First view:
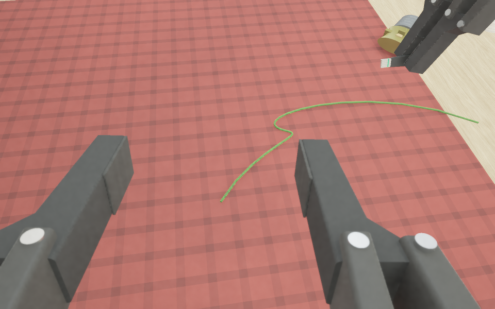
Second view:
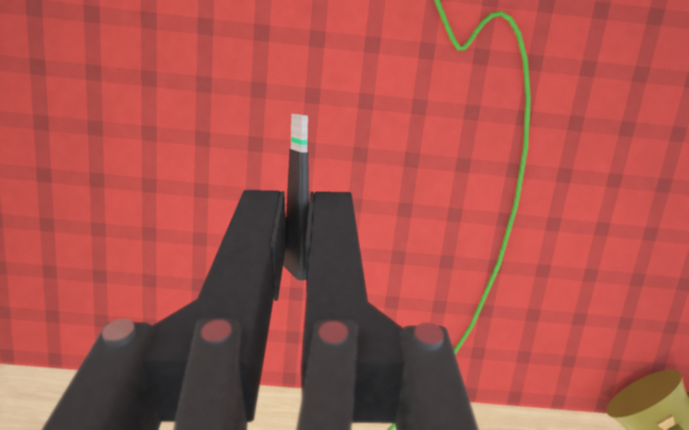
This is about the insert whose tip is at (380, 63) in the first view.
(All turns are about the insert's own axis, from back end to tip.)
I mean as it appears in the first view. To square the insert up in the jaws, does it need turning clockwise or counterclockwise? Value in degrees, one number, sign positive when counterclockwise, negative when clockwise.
-25.9
